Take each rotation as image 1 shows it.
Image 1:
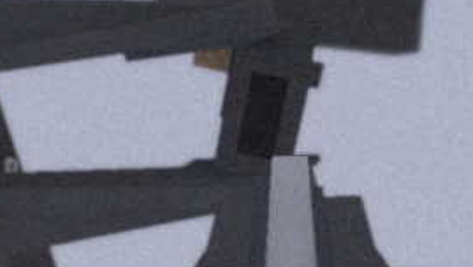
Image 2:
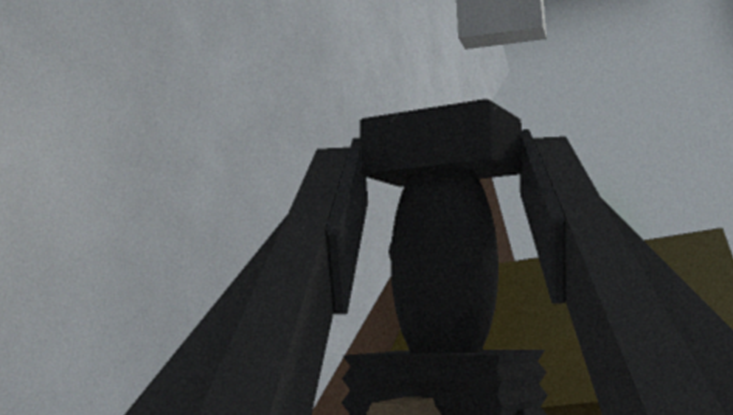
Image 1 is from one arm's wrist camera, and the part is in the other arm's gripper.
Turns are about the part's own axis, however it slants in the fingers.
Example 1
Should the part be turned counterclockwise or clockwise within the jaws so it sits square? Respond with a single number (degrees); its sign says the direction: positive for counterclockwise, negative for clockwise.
26
